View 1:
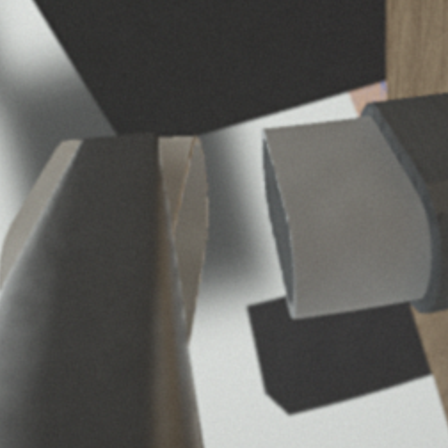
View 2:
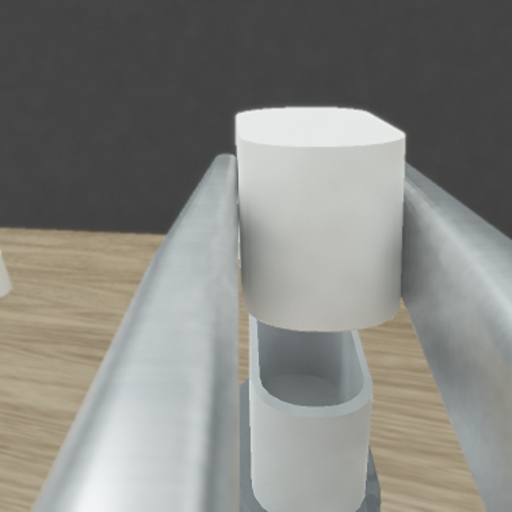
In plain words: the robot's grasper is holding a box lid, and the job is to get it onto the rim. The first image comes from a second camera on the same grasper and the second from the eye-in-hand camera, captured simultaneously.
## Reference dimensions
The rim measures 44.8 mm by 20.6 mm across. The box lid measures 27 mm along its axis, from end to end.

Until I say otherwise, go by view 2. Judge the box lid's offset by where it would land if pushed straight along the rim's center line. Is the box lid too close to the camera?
Yes.

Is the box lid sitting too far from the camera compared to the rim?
No

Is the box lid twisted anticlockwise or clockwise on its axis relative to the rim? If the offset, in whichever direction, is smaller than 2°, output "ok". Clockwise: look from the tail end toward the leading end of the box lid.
ok

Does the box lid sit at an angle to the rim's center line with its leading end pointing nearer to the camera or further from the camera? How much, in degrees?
Nearer, 8°

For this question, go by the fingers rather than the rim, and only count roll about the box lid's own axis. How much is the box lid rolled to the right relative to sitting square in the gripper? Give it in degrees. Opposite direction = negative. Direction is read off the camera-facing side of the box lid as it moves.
+1

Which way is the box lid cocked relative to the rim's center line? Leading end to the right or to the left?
Right

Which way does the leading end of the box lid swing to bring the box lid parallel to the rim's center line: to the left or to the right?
Left
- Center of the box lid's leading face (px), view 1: (192, 237)
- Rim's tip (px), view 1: (276, 215)
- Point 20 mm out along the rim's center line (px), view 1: (168, 226)
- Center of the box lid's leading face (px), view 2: (310, 276)
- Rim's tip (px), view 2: (305, 340)
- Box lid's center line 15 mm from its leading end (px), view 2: (310, 193)
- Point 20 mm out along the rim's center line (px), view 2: (309, 244)
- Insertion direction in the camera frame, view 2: [0.00, 0.94, 0.35]
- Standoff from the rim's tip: 15.7 mm
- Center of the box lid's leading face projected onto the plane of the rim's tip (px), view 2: (307, 352)
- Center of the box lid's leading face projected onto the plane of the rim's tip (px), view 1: (279, 228)
